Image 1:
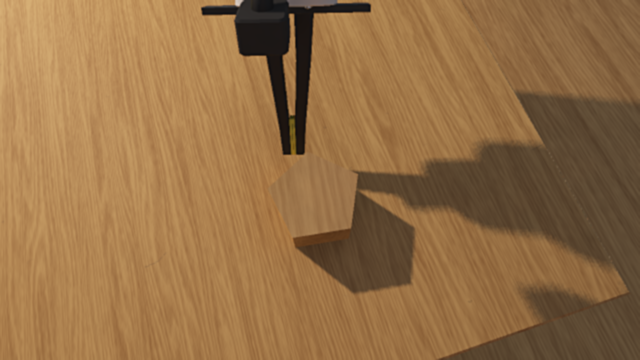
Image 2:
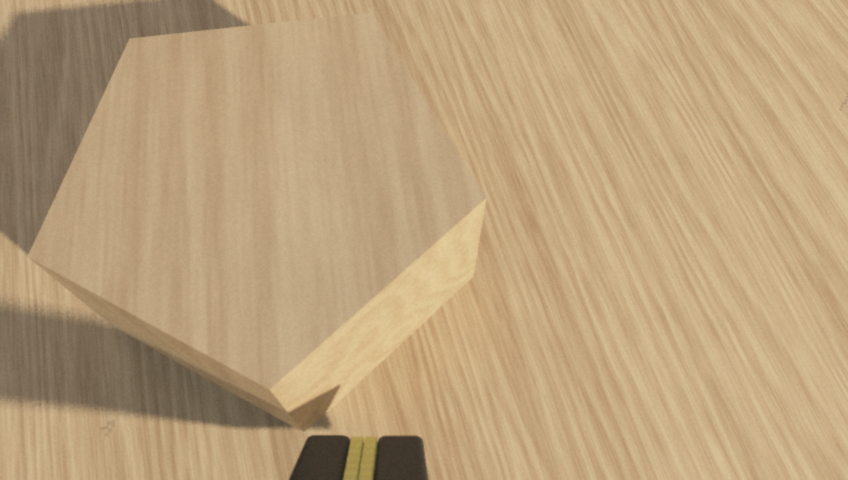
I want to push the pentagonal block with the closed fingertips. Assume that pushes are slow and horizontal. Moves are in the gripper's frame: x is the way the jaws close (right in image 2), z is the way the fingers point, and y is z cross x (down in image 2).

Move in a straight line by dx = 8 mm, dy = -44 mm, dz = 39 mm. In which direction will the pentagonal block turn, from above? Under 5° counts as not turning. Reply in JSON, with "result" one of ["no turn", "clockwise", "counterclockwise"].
{"result": "counterclockwise"}

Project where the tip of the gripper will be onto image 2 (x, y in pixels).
(414, 169)

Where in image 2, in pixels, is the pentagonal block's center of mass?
(277, 211)
